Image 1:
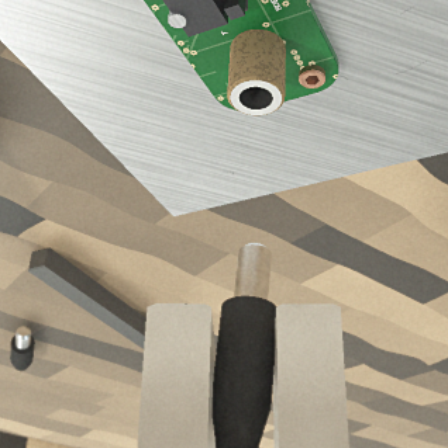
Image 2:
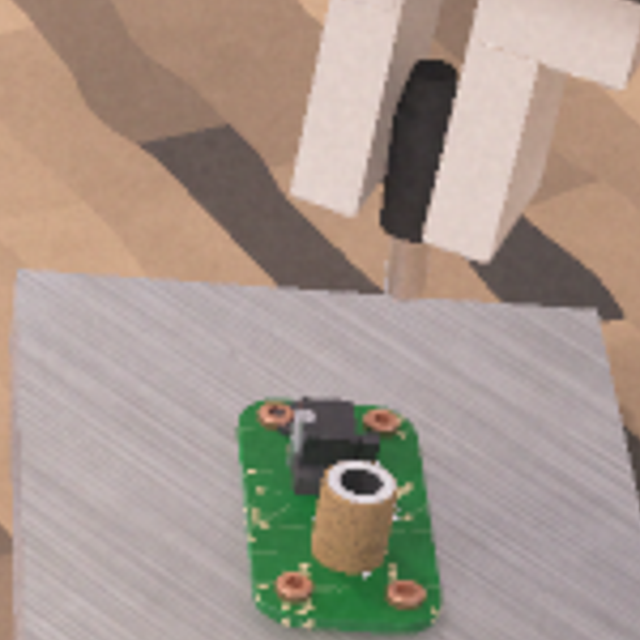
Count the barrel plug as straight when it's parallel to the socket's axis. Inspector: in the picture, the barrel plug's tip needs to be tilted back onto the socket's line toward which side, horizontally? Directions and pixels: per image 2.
Left
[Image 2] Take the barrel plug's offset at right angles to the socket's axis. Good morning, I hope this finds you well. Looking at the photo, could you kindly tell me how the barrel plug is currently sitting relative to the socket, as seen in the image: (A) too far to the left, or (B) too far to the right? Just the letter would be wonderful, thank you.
B
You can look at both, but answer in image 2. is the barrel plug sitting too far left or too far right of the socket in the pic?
too far right
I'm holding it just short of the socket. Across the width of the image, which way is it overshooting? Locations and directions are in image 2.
To the right.
